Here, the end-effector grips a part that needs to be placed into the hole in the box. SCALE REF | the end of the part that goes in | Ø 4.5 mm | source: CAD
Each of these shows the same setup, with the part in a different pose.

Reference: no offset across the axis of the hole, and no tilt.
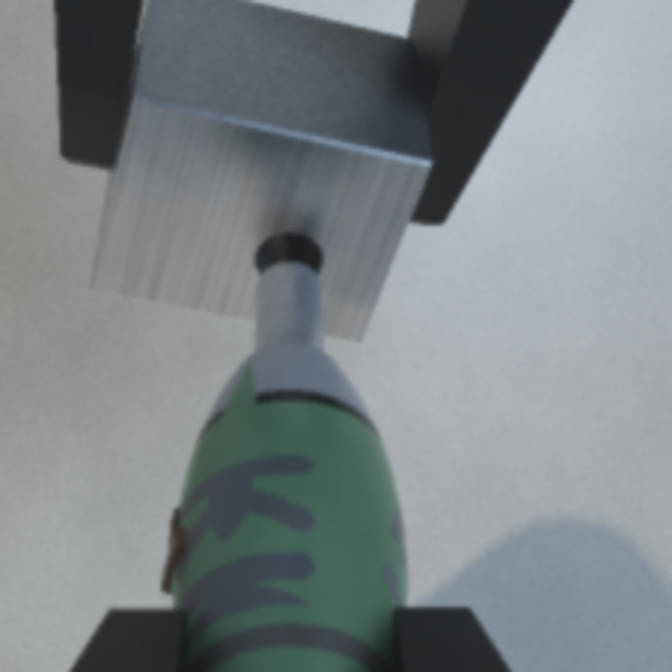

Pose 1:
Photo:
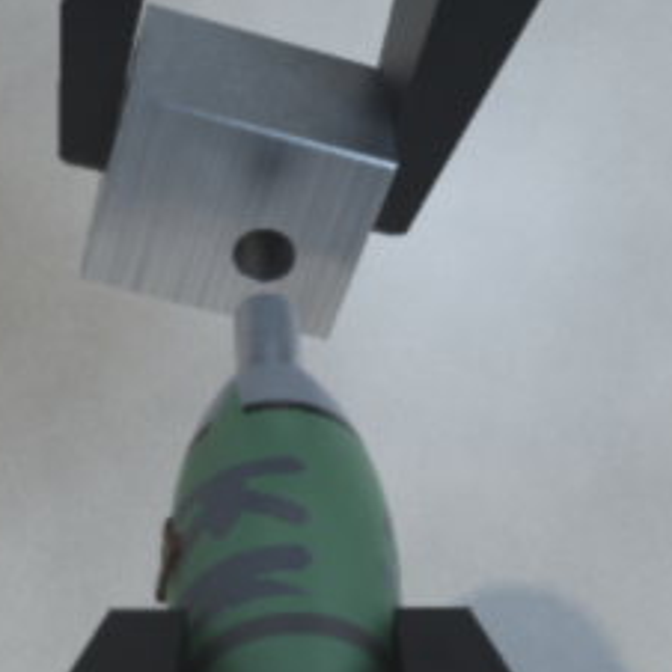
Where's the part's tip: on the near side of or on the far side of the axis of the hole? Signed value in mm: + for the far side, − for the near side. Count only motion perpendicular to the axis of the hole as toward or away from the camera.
-1.5
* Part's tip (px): (265,318)
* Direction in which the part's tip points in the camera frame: [-0.05, -0.55, 0.84]

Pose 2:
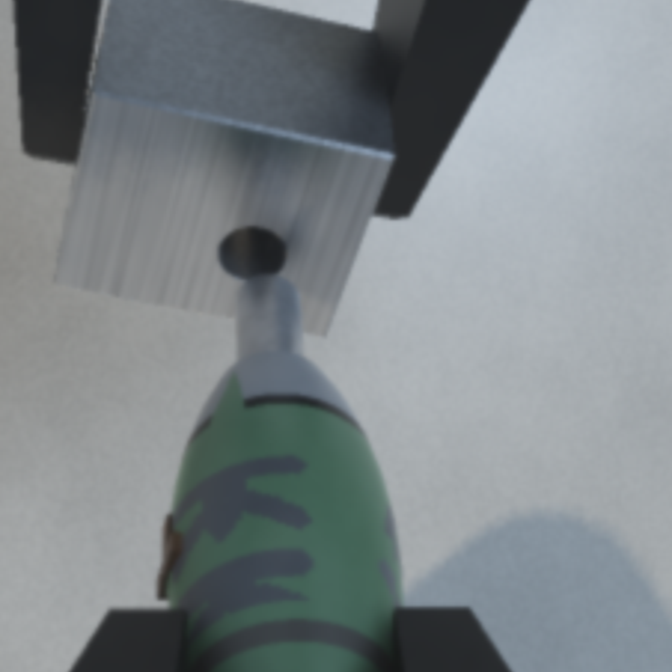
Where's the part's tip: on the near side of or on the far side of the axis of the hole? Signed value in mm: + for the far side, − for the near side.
1.6
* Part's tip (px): (267,299)
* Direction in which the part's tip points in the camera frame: [-0.04, -0.59, 0.80]
